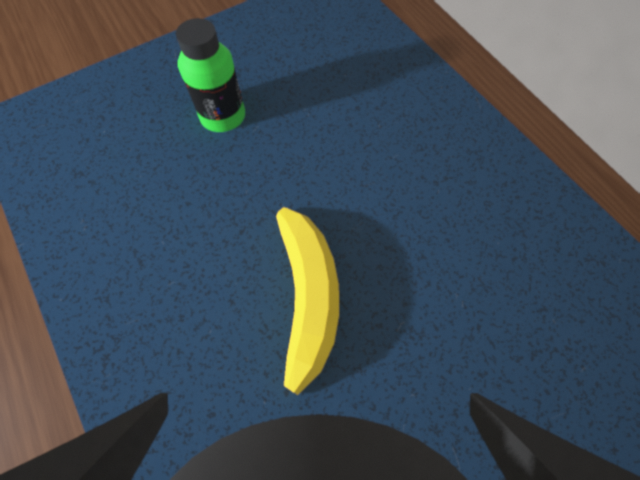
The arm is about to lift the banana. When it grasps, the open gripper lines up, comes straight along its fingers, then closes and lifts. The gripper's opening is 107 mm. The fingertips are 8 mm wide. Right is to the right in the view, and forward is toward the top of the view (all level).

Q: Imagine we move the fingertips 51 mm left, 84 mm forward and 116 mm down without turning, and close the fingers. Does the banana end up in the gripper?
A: No.

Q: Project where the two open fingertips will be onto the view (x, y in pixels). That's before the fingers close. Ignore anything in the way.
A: [173, 277] and [322, 277]

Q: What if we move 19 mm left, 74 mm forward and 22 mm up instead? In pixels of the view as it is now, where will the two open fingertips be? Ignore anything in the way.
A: [128, 189] and [410, 190]

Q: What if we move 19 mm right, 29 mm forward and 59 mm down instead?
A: [253, 344] and [456, 344]

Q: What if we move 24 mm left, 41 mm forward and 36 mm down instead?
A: [159, 311] and [380, 311]

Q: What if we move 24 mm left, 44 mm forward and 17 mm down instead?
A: [143, 294] and [386, 295]
